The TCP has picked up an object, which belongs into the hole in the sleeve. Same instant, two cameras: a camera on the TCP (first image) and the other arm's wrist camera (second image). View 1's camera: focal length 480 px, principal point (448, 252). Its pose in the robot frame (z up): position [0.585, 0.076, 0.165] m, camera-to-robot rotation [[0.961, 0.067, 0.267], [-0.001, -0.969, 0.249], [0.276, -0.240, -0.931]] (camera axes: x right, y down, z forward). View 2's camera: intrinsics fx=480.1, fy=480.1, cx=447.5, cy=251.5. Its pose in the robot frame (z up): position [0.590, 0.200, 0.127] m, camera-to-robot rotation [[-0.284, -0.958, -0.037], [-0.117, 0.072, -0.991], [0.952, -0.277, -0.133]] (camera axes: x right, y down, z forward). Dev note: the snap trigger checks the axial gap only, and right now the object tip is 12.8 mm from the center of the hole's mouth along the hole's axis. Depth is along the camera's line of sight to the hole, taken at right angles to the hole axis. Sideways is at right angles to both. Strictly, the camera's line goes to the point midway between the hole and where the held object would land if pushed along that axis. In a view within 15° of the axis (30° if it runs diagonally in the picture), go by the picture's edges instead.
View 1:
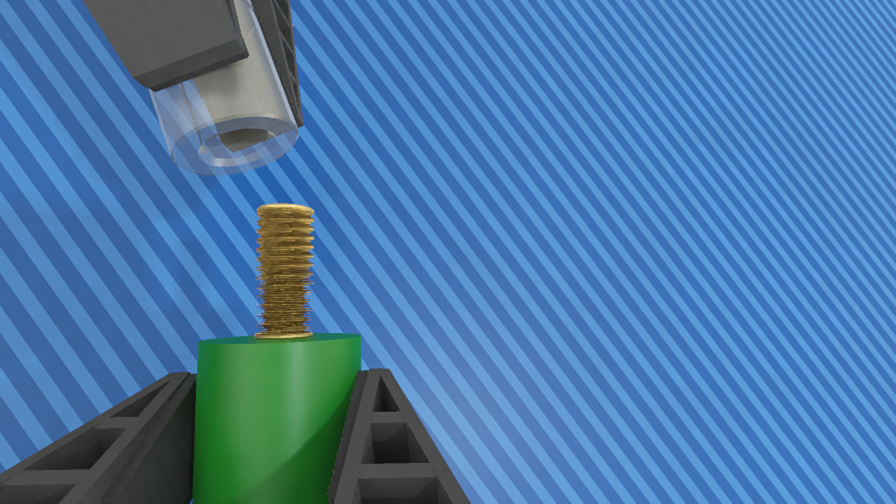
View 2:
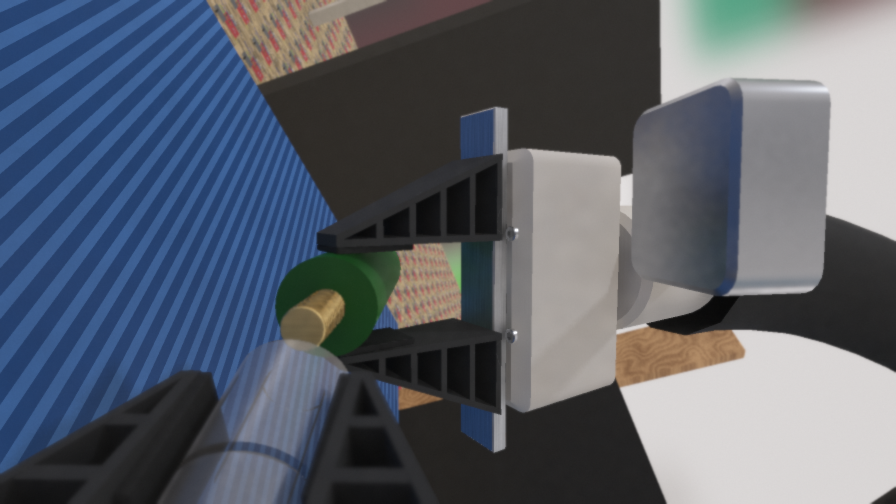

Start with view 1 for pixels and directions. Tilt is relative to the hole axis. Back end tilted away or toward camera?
away
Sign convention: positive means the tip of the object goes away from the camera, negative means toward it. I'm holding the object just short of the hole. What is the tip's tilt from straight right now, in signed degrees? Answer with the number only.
-7.0
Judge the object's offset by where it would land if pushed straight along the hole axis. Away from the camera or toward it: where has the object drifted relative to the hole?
Away from it
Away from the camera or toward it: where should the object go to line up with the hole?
Toward it
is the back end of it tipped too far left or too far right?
left
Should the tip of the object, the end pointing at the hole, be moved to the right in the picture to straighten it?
No
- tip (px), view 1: (286, 208)
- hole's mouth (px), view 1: (239, 148)
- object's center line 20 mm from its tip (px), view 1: (284, 322)
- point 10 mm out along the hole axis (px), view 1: (257, 199)
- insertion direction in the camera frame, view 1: [-0.37, -0.92, 0.13]
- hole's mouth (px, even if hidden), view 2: (296, 384)
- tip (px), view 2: (302, 329)
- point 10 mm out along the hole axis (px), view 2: (310, 351)
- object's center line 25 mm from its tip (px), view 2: (328, 305)
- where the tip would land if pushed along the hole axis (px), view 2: (283, 369)
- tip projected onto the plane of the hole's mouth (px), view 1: (263, 144)
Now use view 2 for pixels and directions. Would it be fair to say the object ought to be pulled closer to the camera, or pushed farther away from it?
pushed
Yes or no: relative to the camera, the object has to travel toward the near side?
No
